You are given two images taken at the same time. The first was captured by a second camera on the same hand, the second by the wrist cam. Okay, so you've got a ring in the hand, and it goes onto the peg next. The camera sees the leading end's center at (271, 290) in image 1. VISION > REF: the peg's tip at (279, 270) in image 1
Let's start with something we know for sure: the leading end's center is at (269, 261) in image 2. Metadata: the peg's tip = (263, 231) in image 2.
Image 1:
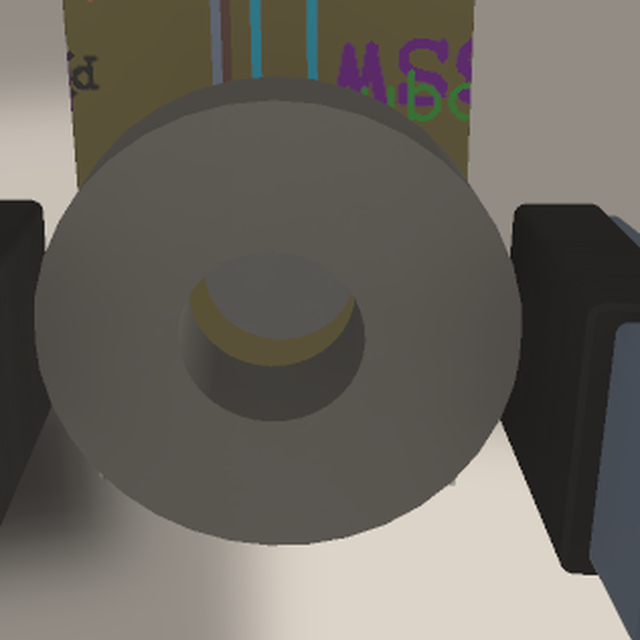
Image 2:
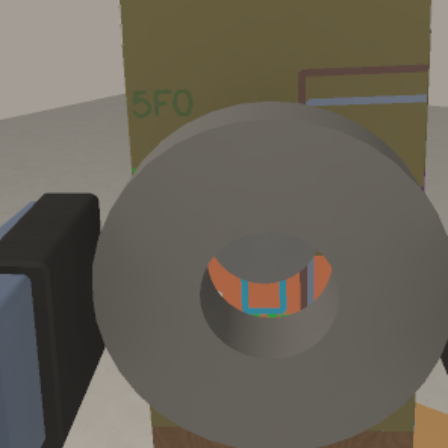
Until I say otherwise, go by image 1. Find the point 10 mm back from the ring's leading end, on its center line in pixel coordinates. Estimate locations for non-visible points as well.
(270, 324)
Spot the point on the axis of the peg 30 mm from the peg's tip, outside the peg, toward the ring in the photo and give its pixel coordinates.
(280, 374)
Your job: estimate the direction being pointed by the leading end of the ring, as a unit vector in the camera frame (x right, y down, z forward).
[0.12, -0.31, 0.94]
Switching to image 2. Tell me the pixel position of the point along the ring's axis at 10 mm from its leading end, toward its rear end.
(269, 286)
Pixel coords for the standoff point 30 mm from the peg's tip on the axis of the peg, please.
(261, 305)
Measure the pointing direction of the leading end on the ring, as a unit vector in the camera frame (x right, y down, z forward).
[0.12, -0.31, 0.94]
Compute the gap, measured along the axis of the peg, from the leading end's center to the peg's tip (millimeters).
10.4 mm
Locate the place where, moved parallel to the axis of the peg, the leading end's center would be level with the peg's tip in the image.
(269, 238)
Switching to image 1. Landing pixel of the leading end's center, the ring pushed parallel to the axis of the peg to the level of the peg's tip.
(271, 260)
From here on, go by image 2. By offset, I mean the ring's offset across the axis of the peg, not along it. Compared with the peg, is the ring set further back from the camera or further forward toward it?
Further back
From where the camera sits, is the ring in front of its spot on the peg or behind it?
behind
